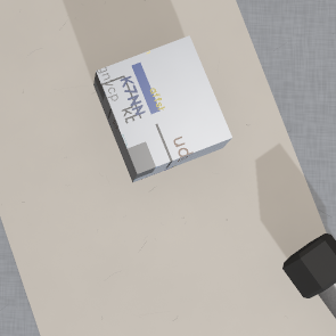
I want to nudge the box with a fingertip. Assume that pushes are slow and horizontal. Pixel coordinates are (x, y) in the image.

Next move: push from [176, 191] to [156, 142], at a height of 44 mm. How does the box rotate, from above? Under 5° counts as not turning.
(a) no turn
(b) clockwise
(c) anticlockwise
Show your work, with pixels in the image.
In the image, it goes mostly up.
The center of mass is at [160, 110]. Projected to the push's height, it's at [163, 105].
The push's line passes left of the center of mass.
Pushing up, left of the center of mass, turns it clockwise.
Answer: b
